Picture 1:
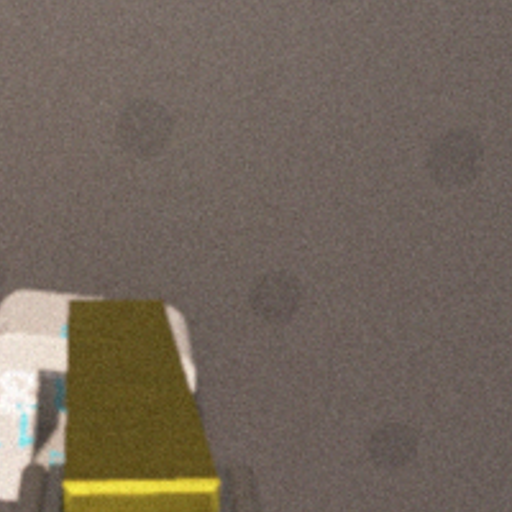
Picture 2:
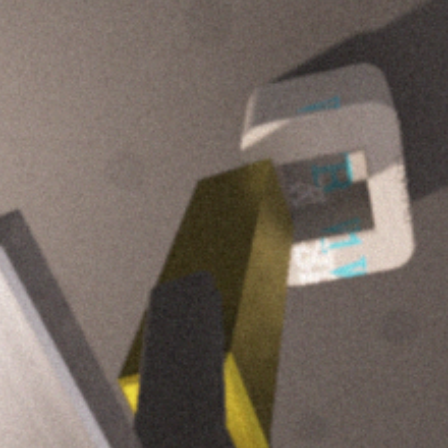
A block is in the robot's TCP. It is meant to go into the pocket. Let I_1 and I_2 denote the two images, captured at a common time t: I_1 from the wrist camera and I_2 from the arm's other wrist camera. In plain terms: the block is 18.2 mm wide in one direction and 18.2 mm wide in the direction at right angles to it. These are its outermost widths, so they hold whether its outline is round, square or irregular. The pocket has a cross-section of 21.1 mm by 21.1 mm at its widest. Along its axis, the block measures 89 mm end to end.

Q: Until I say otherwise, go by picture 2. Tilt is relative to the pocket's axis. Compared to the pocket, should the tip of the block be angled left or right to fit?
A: Left.
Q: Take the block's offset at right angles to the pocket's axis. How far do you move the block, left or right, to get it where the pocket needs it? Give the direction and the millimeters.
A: 19 mm right
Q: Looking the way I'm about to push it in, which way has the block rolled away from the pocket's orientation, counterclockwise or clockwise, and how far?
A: Counterclockwise, 6°.
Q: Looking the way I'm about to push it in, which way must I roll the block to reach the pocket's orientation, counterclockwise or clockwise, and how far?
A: Clockwise, 6°.
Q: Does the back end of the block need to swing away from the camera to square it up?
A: Yes
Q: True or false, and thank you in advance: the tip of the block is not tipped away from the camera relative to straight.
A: False
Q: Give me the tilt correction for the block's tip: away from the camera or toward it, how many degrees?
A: Toward the camera, 2°
